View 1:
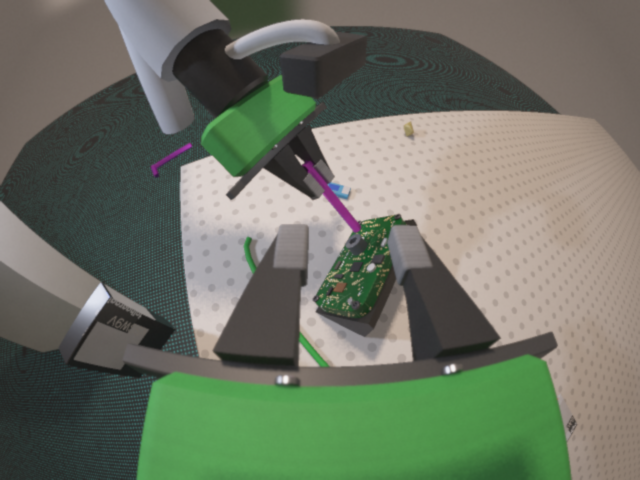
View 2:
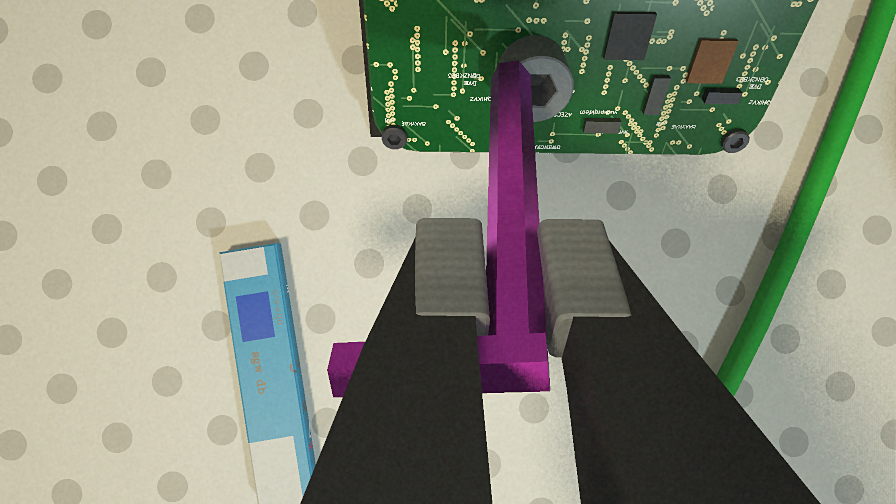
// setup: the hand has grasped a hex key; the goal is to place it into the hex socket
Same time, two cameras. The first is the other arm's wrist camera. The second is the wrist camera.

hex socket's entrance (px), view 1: [352, 240]
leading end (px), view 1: [358, 229]
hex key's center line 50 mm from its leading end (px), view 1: [321, 185]
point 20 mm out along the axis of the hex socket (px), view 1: [339, 224]
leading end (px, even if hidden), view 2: [510, 75]
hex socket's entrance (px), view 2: [537, 91]
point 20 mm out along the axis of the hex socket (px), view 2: [550, 140]
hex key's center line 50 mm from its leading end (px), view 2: [513, 251]
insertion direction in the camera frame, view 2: [0.00, -0.70, 0.71]
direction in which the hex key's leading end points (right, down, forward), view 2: [0.07, -0.75, 0.66]
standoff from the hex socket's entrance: 5 mm
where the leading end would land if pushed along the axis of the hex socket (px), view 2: [508, 65]
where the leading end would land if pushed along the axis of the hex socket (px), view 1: [361, 233]
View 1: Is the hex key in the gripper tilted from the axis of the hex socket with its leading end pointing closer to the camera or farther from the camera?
closer
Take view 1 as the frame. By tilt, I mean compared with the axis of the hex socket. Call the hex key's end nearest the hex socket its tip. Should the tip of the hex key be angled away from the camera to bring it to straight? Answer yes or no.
yes
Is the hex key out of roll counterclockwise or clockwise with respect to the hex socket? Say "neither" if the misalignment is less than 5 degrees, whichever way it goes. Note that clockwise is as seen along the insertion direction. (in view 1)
counterclockwise
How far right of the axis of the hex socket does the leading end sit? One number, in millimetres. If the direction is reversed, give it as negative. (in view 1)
9
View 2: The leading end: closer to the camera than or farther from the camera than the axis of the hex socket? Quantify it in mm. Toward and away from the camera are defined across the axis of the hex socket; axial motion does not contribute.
closer, 8 mm
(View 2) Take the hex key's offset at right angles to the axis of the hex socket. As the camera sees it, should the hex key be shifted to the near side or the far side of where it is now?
the far side
